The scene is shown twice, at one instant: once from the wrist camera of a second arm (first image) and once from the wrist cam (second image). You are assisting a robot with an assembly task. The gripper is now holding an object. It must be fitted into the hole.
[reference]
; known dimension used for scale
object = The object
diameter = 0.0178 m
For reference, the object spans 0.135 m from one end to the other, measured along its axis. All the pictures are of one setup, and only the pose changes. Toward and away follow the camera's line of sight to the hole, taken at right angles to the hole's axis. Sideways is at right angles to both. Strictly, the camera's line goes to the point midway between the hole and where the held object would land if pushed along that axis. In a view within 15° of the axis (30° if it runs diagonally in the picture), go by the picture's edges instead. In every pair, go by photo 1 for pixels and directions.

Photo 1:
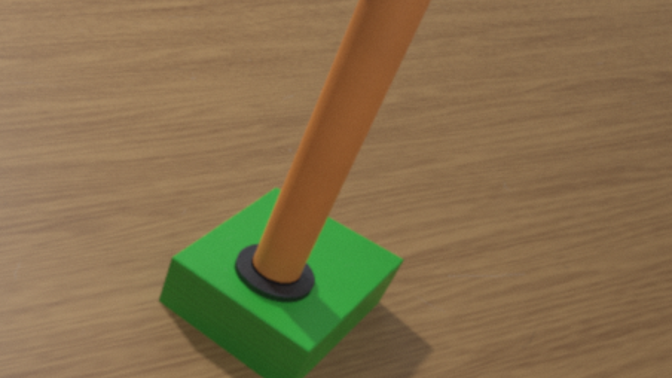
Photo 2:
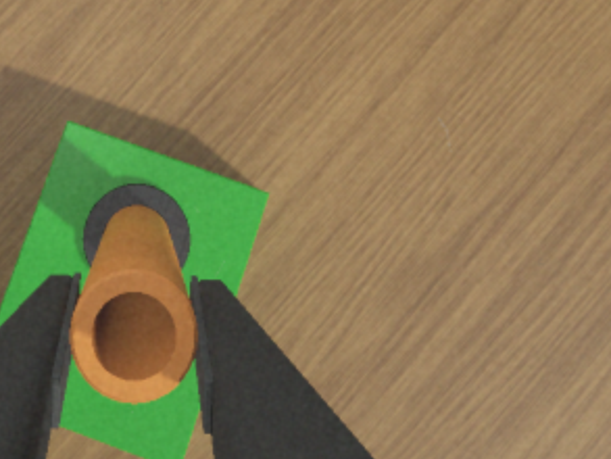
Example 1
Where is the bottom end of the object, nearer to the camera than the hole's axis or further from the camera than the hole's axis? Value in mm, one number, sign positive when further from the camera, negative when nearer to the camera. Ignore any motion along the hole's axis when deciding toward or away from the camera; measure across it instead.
0
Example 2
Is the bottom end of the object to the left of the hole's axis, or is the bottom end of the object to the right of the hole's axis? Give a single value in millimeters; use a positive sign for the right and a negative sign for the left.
0
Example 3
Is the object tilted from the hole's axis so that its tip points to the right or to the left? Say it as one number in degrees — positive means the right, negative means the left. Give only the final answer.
0
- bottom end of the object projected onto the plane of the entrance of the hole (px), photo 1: (275, 268)

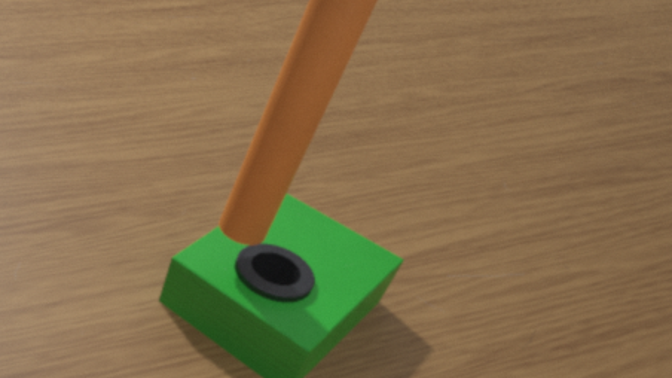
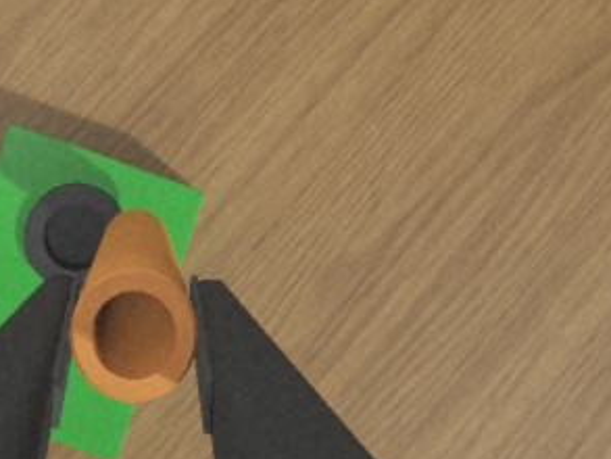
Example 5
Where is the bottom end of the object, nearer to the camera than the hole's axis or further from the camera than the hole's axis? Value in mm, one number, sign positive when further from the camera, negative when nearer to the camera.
1
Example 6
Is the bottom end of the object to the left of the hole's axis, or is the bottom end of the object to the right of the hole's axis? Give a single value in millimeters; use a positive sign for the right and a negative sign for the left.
-17
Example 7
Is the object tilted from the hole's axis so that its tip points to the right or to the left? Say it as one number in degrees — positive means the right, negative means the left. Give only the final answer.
-2
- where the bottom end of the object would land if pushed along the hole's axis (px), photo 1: (233, 251)

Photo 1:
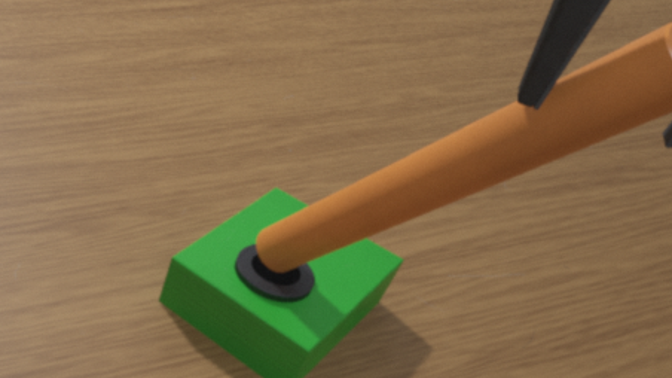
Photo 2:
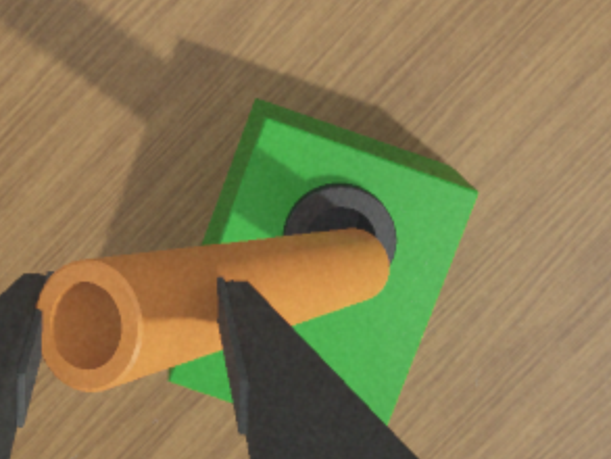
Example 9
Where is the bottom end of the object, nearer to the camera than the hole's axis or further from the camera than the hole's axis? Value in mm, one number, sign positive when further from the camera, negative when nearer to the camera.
4
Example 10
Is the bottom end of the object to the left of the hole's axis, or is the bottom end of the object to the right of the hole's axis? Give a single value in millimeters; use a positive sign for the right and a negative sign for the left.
-3
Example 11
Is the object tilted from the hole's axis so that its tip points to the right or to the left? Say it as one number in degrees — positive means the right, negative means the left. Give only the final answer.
-28
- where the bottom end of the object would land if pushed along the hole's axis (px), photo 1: (271, 259)

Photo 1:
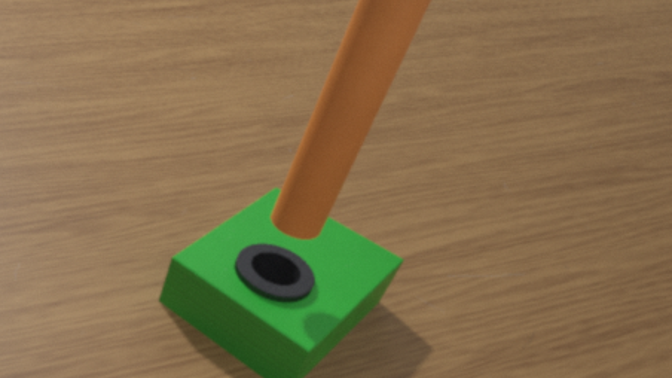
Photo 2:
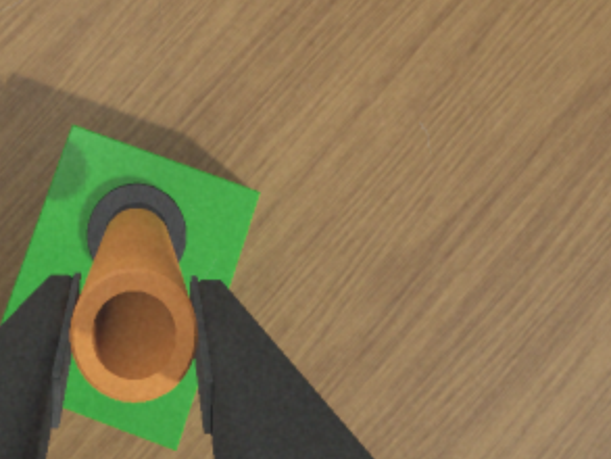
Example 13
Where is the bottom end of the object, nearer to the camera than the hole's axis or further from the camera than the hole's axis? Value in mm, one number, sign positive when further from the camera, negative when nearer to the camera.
0
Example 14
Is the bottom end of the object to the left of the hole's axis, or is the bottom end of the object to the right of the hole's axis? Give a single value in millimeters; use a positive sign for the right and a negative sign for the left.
0
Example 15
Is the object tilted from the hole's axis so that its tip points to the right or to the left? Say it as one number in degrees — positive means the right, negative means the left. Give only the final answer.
0
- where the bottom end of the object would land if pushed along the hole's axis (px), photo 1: (275, 268)

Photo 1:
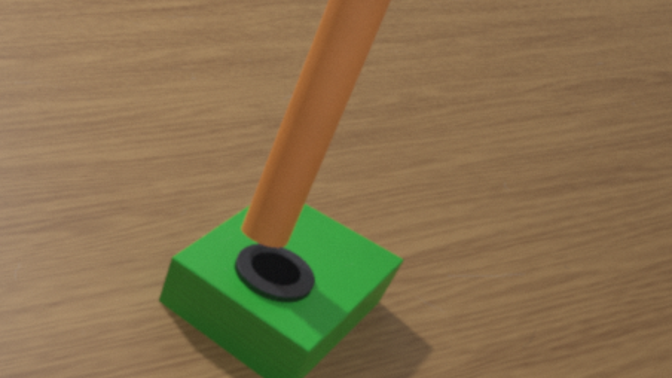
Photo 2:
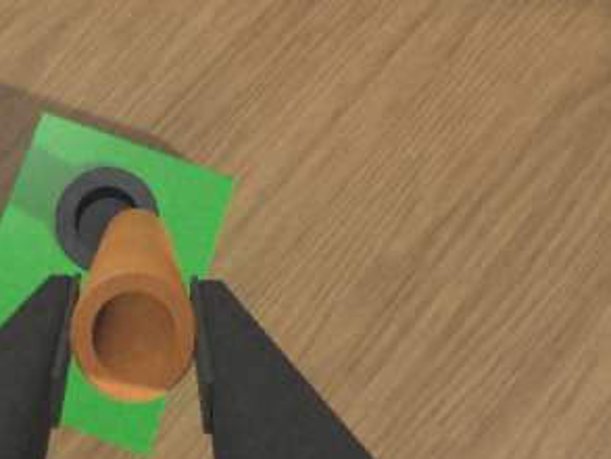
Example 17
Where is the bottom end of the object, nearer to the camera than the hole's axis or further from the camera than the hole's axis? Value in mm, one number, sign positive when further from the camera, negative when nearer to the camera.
7
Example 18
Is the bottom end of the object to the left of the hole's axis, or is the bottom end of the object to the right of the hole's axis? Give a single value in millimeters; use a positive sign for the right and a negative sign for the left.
-9
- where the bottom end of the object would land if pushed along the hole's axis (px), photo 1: (258, 249)
